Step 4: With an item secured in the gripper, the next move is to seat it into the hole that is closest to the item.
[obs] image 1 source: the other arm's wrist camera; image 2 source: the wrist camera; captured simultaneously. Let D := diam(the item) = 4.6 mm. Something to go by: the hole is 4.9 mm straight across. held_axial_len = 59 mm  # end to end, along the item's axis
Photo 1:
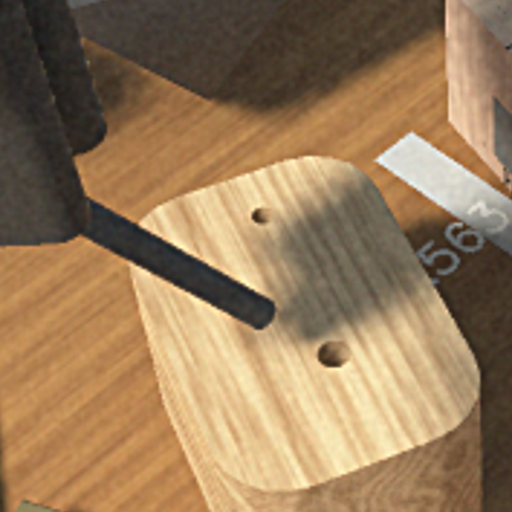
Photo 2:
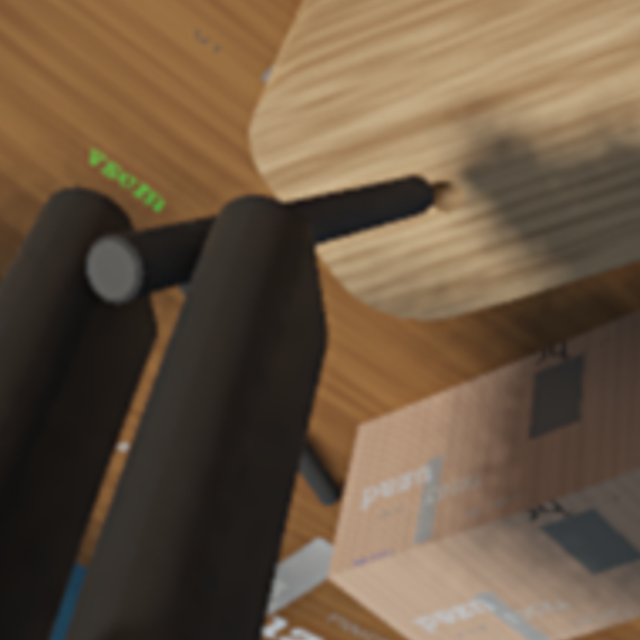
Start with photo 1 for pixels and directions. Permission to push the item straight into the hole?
No. Tilt the item's back end 34 degrees right and 7 degrees to the far side, pivoting on its tip. Move the item 0.0088 m right. Then slide it straight in.
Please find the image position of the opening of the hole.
(334, 354)
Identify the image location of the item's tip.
(264, 314)
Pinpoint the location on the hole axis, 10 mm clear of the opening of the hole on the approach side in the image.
(328, 310)
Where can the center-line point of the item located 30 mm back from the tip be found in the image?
(111, 230)
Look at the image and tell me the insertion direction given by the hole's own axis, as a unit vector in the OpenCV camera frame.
[0.02, 0.60, 0.80]
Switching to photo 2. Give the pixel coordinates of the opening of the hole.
(445, 196)
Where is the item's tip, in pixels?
(416, 195)
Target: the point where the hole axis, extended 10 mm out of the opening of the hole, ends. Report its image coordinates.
(433, 252)
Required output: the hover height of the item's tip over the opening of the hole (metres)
0.0106 m
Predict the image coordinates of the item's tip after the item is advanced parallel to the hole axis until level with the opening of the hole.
(430, 136)
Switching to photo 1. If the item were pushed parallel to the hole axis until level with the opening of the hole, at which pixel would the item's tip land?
(272, 361)
